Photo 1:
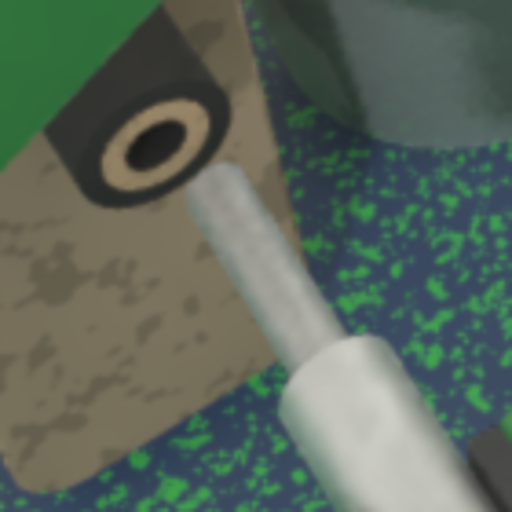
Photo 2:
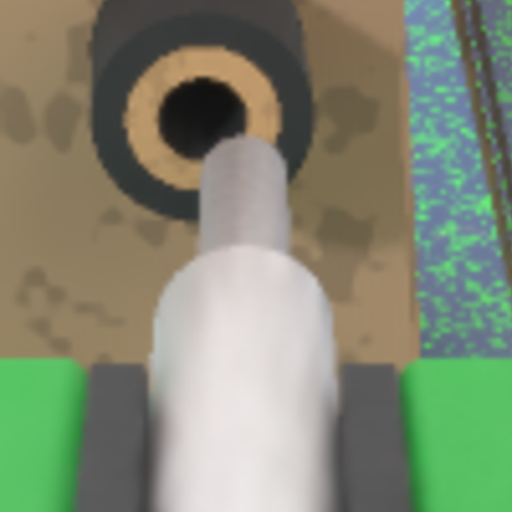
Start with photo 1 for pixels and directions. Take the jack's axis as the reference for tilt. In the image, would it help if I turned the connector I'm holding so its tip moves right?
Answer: No
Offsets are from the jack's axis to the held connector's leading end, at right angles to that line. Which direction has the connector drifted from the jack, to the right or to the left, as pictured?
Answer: It has drifted to the right.
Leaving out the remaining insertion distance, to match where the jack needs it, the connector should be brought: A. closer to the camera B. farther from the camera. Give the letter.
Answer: A
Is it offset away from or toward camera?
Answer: Away
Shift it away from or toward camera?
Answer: Toward
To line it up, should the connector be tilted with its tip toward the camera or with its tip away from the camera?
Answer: Tilt it 2° with its tip toward the camera.
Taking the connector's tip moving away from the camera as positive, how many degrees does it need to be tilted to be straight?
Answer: -2°
